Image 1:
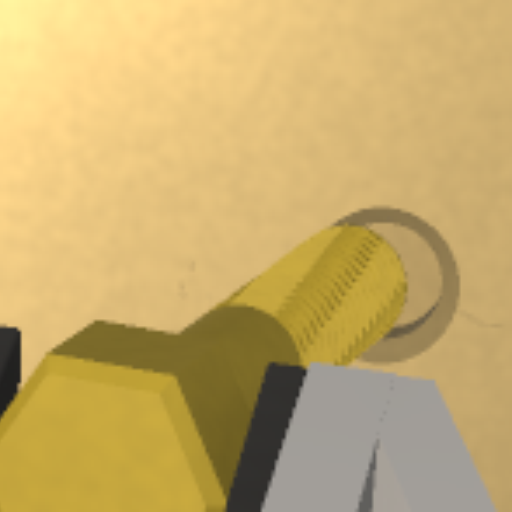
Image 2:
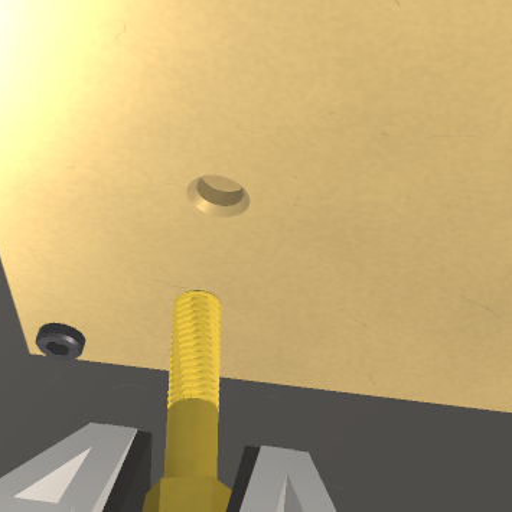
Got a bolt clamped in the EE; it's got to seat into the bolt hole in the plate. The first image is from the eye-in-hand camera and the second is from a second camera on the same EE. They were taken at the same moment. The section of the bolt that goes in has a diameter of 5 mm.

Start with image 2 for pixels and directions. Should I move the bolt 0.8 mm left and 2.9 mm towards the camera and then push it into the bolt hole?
Not yet. Tilt the bolt's rear end 10 degrees left and 4 degrees away from the camera, pivoting on its leading end. Then make that move, and slide it straight in.
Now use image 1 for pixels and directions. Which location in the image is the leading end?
(351, 282)
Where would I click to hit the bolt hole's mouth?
(381, 285)
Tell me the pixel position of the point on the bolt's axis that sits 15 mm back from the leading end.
(221, 385)
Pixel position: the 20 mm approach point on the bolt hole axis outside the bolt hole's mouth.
(321, 411)
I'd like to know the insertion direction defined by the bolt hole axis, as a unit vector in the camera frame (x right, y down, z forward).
[0.04, 0.00, 1.00]
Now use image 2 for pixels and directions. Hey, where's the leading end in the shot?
(197, 303)
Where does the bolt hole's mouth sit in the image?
(218, 196)
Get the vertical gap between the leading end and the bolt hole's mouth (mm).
12.1
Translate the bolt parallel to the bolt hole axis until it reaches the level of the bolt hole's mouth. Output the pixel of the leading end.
(221, 214)
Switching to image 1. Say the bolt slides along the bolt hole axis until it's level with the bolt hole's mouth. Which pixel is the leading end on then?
(385, 217)
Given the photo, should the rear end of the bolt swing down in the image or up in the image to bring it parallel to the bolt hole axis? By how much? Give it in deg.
1 degree up
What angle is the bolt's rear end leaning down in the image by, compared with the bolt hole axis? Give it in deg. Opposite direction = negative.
1
